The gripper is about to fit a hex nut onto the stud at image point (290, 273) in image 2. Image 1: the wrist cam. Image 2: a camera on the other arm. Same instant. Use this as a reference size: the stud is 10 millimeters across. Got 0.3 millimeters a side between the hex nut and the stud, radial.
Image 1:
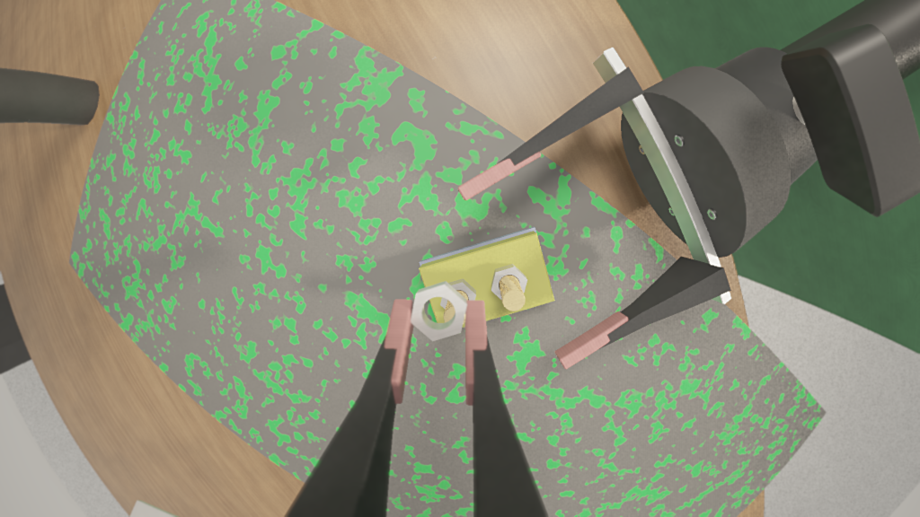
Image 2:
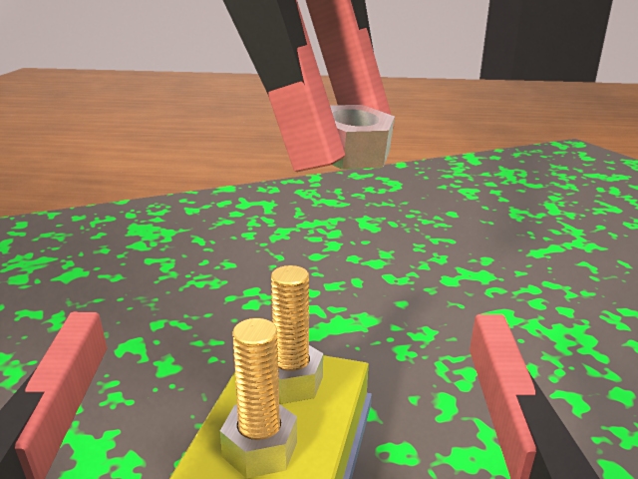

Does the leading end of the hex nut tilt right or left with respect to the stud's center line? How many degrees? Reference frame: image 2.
4° left
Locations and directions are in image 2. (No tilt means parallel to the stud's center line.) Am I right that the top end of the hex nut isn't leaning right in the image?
No
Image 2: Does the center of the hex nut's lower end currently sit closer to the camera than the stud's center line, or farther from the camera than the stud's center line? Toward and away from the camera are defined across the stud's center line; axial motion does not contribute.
Closer
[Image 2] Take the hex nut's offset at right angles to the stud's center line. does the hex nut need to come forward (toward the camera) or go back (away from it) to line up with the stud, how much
back, 5.7 mm
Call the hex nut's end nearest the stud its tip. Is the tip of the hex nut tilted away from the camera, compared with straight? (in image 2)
Yes
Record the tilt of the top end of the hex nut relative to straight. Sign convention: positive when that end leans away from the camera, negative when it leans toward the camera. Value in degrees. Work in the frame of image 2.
-6°
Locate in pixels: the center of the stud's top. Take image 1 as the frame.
(454, 317)
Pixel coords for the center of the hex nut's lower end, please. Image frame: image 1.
(440, 307)
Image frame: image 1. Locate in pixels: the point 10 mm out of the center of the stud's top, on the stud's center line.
(452, 325)
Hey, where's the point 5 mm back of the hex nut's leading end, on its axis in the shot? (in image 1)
(439, 311)
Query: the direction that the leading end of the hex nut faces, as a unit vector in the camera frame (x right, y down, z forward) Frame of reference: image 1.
[0.00, -0.07, 1.00]
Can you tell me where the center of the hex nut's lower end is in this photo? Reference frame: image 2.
(350, 154)
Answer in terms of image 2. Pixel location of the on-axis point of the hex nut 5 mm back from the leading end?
(353, 132)
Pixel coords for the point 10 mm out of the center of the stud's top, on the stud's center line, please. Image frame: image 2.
(289, 238)
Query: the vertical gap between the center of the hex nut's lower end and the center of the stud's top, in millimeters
33.6
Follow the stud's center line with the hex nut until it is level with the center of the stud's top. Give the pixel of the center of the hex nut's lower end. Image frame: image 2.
(345, 285)
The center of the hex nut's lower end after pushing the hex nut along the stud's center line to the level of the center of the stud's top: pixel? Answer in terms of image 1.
(448, 283)
